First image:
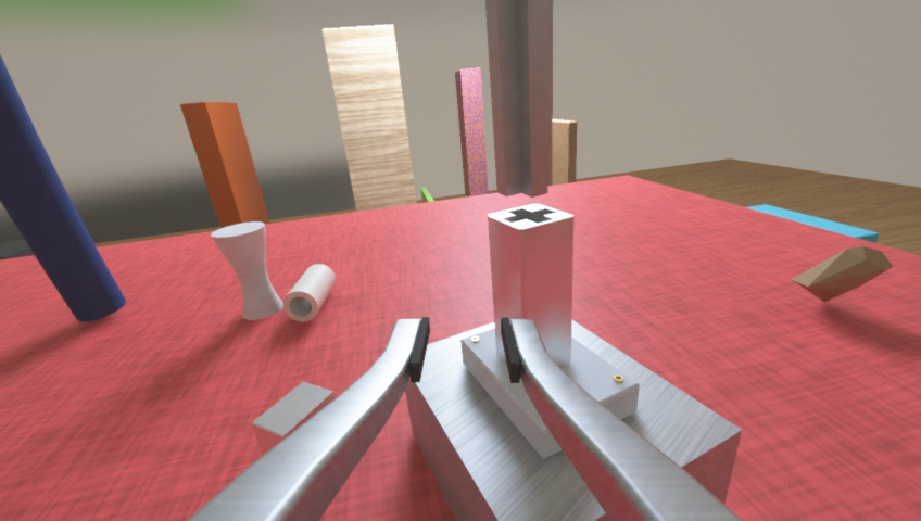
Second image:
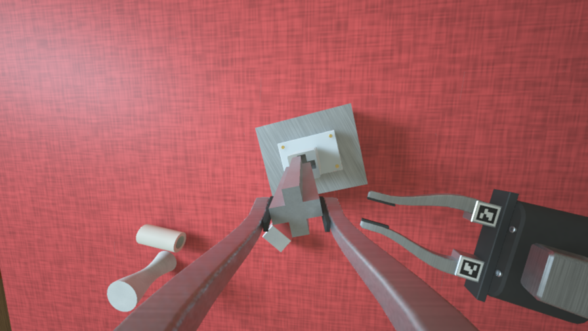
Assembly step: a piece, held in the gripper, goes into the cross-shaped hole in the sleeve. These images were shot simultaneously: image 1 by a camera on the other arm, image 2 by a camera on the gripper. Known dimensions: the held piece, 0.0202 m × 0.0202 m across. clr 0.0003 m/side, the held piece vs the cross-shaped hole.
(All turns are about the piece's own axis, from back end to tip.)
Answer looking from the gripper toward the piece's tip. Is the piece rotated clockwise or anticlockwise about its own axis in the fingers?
Anticlockwise

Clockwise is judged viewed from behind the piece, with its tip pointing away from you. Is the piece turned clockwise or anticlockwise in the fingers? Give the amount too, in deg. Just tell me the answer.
12° anticlockwise
